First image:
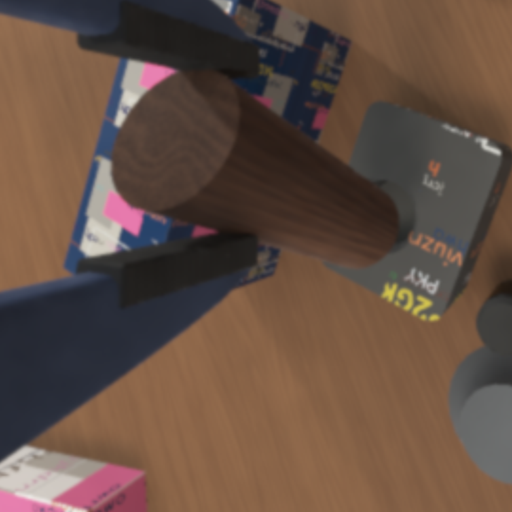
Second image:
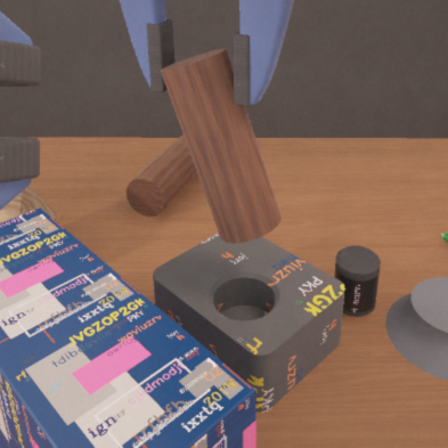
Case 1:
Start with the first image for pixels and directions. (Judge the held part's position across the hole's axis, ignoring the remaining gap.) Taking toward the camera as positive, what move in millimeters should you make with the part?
-8.1 mm
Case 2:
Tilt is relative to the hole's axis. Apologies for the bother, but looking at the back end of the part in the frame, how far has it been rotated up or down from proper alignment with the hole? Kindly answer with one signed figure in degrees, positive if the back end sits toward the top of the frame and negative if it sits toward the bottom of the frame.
+19°
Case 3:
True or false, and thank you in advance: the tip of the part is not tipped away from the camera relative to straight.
False
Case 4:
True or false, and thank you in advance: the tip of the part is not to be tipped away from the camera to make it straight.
True
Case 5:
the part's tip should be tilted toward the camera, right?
yes
